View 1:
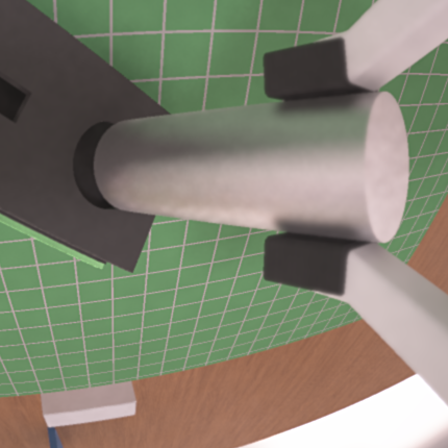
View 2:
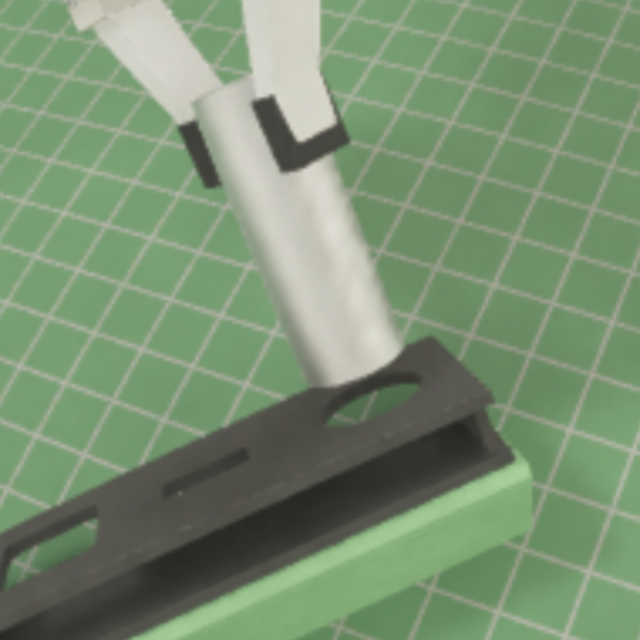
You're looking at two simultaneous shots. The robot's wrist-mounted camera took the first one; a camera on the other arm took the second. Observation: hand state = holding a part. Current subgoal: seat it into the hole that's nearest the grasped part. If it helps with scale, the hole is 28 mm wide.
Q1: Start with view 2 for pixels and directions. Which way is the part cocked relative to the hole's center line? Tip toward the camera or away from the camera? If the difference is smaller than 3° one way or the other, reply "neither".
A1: neither

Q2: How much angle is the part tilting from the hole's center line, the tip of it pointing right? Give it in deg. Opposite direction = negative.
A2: 0
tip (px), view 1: (132, 165)
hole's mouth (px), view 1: (111, 165)
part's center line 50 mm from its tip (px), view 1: (278, 166)
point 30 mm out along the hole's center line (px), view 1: (178, 164)
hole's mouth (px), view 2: (370, 398)
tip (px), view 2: (354, 360)
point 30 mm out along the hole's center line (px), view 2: (326, 291)
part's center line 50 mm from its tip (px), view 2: (280, 175)
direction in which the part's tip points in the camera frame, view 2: [0.30, 0.84, 0.46]
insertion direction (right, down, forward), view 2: [0.30, 0.84, 0.45]
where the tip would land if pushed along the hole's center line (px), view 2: (370, 398)
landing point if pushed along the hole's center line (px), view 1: (111, 165)

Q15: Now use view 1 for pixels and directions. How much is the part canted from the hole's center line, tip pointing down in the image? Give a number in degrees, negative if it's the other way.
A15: 0

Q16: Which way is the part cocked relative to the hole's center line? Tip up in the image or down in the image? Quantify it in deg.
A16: 0°
